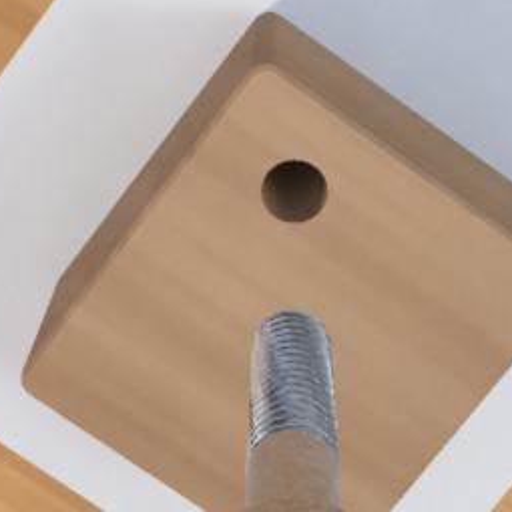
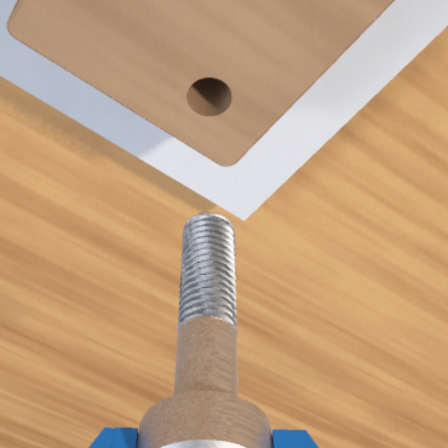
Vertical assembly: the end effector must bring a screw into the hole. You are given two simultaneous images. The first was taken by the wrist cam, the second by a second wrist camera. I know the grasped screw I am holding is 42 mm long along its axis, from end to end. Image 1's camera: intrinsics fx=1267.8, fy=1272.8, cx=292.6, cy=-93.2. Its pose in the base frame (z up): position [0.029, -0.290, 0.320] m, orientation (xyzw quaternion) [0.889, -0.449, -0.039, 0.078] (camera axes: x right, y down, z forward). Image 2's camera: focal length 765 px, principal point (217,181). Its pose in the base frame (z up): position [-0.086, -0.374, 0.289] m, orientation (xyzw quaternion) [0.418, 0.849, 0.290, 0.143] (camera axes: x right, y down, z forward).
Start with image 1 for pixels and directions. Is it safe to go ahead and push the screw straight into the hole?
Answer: Yes. It's lined up and straight, so push it straight in.
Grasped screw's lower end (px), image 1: (292,343)
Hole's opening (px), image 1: (294,191)
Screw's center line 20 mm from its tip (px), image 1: (292,465)
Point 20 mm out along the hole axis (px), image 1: (294,260)
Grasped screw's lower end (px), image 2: (208,230)
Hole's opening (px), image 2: (209,97)
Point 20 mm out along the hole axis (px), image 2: (208,158)
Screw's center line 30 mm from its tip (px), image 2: (205,394)
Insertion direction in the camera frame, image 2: [0.00, -0.61, 0.79]
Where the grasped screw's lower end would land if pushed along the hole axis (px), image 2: (210,97)
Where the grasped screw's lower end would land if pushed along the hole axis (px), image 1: (292,191)
